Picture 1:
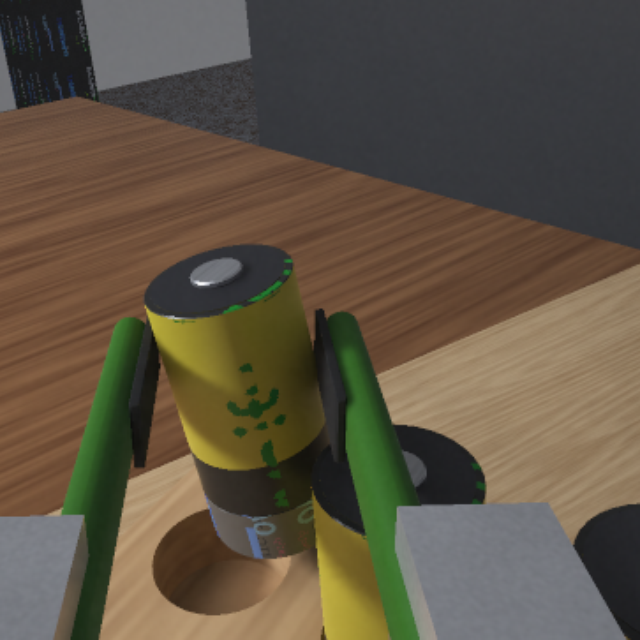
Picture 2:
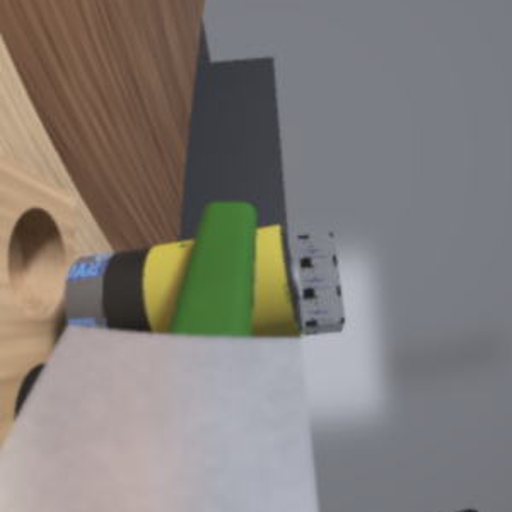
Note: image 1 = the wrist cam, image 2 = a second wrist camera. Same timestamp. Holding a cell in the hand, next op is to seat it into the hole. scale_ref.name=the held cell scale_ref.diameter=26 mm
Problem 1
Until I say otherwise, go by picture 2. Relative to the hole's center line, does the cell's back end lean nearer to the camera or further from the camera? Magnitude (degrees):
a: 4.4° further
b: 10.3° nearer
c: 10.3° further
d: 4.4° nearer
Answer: d
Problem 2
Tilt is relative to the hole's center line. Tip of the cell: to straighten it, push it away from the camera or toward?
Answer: Toward
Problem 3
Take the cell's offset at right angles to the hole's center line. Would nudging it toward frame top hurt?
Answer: No
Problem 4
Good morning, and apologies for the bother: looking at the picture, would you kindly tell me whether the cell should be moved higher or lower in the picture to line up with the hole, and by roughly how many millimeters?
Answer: Higher, by 11 mm
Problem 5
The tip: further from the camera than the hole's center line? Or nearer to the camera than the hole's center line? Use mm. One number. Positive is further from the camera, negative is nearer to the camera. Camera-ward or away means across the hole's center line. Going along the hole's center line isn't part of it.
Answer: 7
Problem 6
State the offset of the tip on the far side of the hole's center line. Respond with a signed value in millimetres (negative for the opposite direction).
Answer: 7
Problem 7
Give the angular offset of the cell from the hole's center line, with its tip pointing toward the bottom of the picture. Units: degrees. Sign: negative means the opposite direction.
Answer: 5.8
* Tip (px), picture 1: (280,506)
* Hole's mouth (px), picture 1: (221,555)
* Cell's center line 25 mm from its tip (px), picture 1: (250,398)
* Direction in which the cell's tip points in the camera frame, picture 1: [0.23, 0.91, 0.35]
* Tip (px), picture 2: (92,307)
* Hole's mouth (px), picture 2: (39,263)
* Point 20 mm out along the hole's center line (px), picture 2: (112,263)
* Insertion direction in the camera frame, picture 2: [-1.00, 0.07, 0.01]
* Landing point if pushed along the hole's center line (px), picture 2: (54,306)
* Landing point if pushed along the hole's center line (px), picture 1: (284,551)
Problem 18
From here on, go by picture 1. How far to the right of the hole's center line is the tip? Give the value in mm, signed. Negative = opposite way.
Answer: 13
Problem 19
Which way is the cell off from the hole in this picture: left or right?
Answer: right
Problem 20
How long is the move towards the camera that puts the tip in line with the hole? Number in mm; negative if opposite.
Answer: -1
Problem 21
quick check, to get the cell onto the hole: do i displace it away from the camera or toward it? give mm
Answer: away from the camera, 1 mm
